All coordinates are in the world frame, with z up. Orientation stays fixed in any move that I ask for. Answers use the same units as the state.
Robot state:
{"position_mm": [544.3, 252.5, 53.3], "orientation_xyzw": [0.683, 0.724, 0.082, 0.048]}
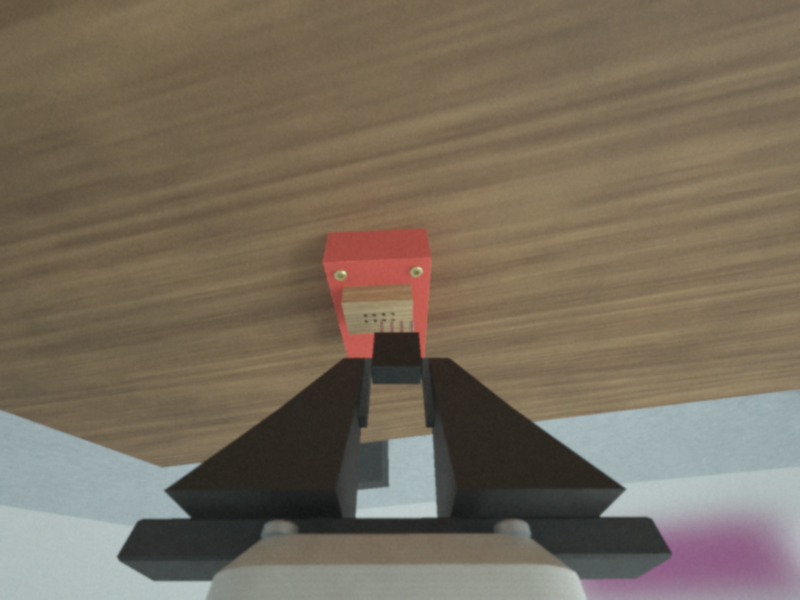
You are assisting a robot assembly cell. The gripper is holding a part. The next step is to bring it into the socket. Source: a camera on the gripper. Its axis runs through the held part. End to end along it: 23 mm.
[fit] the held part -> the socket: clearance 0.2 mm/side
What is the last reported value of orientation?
[0.683, 0.724, 0.082, 0.048]
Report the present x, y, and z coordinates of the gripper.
[544.3, 252.5, 53.3]
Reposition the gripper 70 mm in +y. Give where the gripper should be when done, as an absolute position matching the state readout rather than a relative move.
[544.3, 322.5, 53.3]
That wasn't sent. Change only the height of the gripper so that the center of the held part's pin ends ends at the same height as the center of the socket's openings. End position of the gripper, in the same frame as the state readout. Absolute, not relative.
[544.3, 252.5, 46.0]
